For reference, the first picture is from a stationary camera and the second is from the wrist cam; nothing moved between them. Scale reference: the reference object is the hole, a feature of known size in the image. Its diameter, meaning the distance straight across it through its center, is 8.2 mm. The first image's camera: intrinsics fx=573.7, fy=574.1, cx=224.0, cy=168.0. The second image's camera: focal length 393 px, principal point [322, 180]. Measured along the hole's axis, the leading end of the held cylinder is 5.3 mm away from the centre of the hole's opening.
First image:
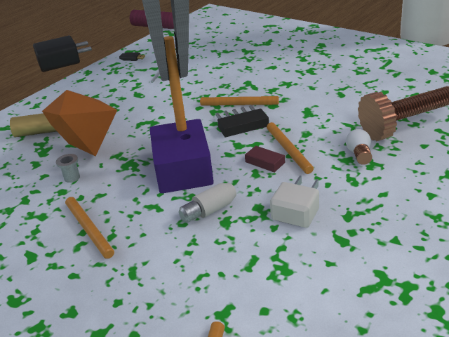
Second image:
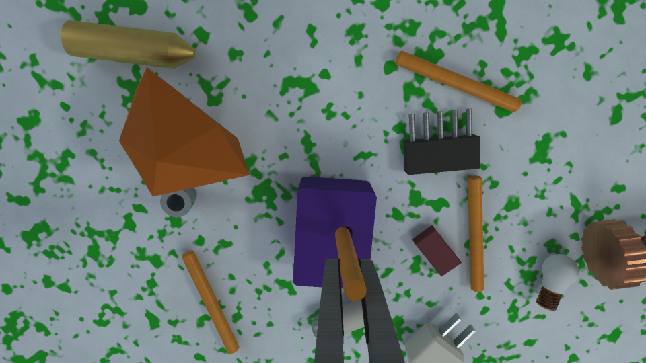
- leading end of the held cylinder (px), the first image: [181, 129]
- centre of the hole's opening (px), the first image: [185, 136]
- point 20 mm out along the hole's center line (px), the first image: [182, 114]
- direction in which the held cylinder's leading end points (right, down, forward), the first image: [0.10, 0.87, 0.48]
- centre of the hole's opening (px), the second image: [344, 233]
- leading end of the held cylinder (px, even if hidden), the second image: [342, 233]
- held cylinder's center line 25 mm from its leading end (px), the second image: [345, 248]
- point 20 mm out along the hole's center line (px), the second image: [347, 248]
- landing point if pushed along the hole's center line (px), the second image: [341, 230]
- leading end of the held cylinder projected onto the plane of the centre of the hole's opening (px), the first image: [182, 135]
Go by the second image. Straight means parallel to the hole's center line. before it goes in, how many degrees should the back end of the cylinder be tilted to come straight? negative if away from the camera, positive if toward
-6°
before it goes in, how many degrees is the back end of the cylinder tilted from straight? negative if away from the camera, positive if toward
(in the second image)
+6°
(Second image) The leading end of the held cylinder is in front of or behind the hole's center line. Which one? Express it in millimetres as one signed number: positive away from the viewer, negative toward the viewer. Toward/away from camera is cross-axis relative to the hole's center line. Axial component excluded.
-2
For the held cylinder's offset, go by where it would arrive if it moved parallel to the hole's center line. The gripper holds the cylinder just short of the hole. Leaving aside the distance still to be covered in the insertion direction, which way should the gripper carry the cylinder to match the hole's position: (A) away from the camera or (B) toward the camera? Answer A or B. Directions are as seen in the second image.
A
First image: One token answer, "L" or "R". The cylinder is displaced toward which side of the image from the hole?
L
